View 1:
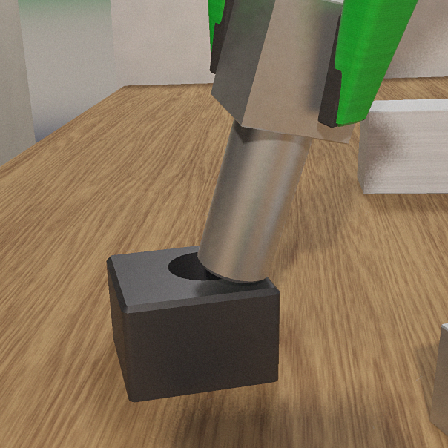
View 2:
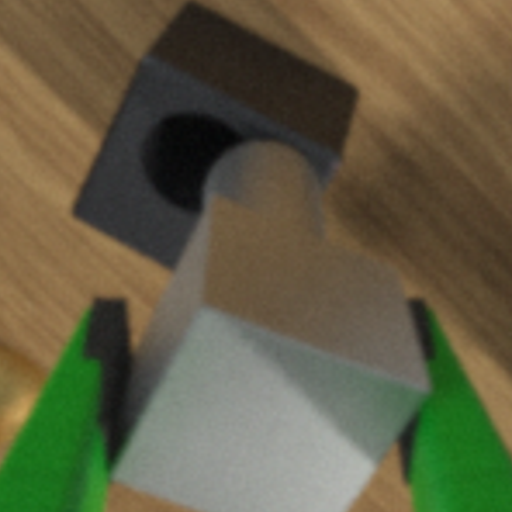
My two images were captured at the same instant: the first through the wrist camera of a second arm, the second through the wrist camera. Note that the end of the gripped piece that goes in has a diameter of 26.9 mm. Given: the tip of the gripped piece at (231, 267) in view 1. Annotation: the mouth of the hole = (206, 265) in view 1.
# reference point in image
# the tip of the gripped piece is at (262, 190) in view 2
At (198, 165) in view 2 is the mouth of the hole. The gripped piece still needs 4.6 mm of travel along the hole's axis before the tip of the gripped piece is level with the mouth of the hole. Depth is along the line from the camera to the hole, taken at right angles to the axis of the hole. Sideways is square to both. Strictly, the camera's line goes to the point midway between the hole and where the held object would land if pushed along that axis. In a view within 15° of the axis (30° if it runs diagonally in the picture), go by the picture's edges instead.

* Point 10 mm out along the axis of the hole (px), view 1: (205, 241)
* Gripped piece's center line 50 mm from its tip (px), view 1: (270, 136)
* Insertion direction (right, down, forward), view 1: [0.05, 0.91, 0.40]
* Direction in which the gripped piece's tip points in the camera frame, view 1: [-0.22, 0.86, 0.46]
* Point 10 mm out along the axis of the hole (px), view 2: (186, 187)
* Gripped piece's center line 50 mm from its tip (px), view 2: (263, 294)
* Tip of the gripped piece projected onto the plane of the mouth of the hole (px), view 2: (266, 180)
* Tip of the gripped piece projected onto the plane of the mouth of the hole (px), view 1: (231, 279)
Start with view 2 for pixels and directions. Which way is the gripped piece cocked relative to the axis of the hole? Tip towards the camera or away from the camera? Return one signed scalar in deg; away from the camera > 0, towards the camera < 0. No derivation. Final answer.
14
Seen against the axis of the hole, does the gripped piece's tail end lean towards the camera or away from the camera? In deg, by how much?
Towards, 14°
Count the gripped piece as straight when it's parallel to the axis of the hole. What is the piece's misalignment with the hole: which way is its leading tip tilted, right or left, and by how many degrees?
Left, 8 degrees
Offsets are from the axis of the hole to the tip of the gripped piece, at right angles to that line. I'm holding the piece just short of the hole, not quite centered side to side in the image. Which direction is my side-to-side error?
Rightward.
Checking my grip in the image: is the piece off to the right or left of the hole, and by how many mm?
Right, 16.6 mm
